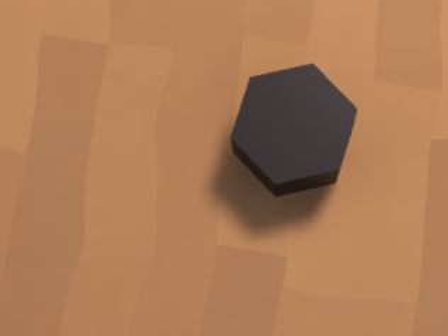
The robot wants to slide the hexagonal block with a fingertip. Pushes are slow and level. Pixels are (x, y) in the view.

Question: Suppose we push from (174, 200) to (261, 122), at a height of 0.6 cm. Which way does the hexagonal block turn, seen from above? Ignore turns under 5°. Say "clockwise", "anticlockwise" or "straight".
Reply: clockwise
